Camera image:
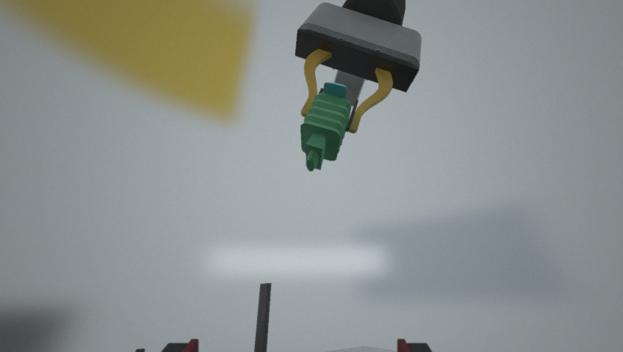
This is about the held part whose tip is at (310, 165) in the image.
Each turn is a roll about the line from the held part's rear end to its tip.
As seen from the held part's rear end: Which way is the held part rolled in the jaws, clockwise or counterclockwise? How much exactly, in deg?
6° clockwise
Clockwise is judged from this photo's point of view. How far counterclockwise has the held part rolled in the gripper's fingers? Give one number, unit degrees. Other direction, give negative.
6
